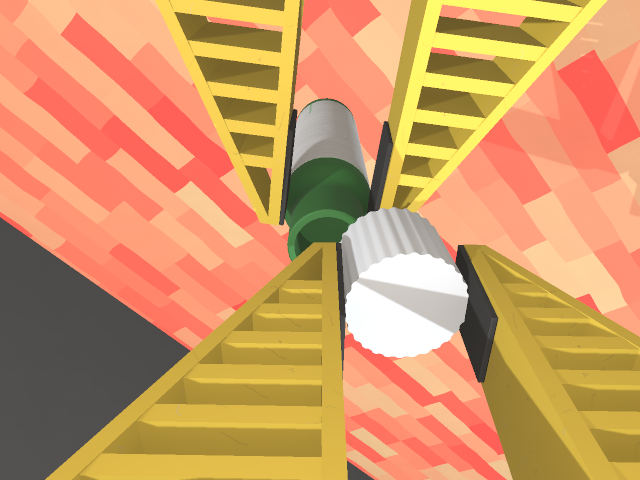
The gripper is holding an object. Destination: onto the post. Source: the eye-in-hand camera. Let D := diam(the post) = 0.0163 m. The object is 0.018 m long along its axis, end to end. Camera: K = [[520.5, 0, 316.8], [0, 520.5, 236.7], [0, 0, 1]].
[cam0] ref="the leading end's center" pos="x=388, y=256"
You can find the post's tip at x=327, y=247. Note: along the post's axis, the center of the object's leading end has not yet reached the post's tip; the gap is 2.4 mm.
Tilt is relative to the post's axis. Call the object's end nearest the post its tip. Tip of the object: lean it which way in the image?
Right

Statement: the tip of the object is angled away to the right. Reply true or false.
false

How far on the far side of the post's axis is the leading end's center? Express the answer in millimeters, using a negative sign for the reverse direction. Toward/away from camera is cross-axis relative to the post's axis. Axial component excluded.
2

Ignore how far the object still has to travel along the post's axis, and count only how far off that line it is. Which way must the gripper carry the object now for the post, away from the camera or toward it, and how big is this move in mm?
Toward the camera, 2 mm.

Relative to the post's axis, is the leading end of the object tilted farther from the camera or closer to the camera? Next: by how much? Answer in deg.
closer, 1°

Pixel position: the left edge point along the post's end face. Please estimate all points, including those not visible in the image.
x=287, y=252

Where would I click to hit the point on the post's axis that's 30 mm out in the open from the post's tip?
x=329, y=340

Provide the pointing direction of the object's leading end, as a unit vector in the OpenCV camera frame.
[-0.04, -0.45, 0.89]

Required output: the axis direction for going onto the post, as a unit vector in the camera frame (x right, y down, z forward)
[0.01, -0.45, 0.89]

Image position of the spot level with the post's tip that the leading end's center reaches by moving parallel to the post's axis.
x=387, y=250

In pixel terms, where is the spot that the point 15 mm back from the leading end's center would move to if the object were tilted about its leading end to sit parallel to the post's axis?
x=398, y=298

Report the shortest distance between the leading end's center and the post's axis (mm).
12 mm
